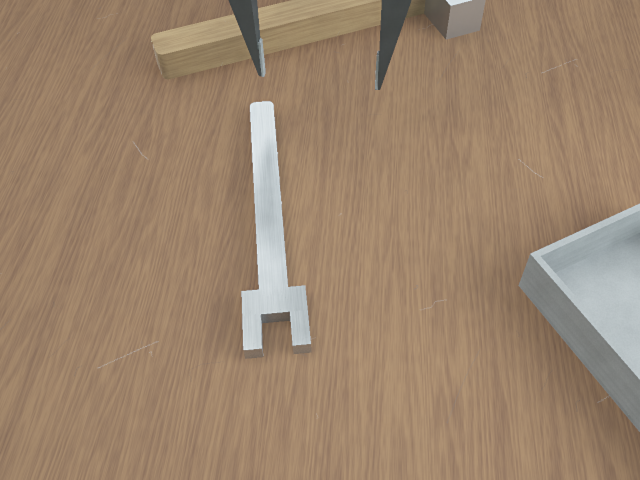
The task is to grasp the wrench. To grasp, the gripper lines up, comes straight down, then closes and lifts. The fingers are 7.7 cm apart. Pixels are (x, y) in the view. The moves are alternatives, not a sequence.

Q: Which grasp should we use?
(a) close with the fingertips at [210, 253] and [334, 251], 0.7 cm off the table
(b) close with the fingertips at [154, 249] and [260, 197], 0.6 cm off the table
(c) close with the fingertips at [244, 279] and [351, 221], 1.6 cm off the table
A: (a)

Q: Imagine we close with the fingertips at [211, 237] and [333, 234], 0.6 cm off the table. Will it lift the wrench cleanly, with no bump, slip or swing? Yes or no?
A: Yes

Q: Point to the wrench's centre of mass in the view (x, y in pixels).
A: [269, 223]
